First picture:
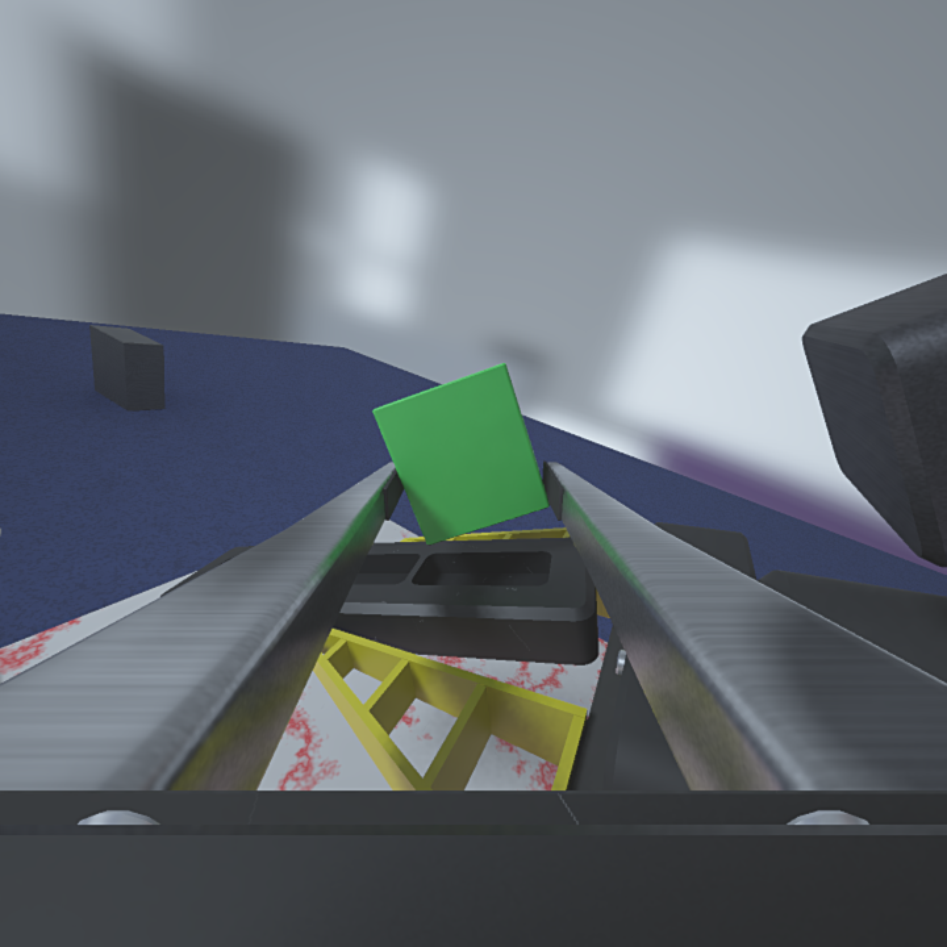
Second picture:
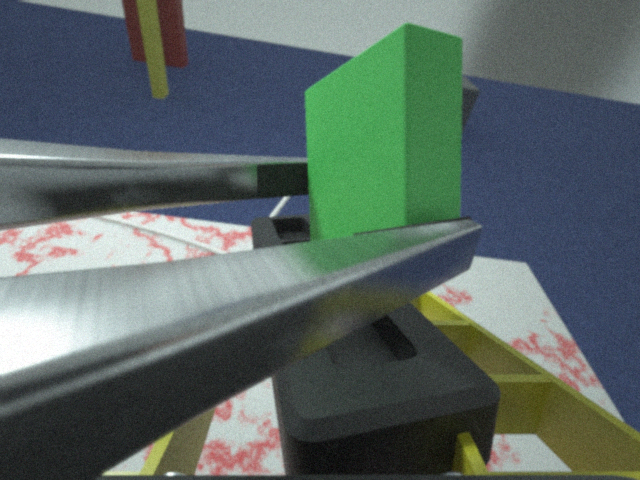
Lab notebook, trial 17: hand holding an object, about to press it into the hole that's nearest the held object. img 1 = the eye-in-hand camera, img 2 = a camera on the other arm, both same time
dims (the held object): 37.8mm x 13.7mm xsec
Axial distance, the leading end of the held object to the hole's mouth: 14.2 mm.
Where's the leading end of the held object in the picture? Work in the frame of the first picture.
(487, 518)

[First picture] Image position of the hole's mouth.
(481, 567)

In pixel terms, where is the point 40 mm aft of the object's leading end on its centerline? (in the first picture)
(442, 392)

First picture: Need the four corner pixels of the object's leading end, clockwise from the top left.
(433, 528), (542, 493), (549, 507), (428, 545)

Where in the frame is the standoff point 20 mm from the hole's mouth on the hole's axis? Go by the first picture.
(469, 509)

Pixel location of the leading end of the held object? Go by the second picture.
(372, 260)

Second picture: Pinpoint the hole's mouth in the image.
(347, 311)

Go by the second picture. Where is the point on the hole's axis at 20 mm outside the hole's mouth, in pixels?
(348, 234)

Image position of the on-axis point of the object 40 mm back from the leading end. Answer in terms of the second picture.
(369, 78)

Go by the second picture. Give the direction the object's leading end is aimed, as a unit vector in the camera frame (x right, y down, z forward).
[0.03, 0.99, 0.12]

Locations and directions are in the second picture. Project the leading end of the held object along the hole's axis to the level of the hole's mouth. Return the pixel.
(371, 315)

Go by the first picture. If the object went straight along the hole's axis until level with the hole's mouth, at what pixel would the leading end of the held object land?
(494, 558)

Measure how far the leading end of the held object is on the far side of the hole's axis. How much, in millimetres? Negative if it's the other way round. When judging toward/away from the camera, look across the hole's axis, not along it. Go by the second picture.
-1

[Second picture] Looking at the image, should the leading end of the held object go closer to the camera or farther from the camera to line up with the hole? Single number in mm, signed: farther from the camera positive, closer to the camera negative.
+1

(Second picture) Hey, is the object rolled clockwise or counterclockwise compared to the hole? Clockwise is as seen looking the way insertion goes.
counterclockwise

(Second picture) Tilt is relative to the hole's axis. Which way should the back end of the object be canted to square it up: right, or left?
It should be canted right.

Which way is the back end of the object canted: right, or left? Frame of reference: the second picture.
It's canted left.

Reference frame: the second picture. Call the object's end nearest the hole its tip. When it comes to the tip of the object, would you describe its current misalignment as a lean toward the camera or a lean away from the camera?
Toward

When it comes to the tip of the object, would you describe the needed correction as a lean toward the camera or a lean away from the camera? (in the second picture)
Away

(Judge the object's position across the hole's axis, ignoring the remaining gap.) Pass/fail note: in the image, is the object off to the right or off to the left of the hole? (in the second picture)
Off to the right

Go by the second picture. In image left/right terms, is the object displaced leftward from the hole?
No
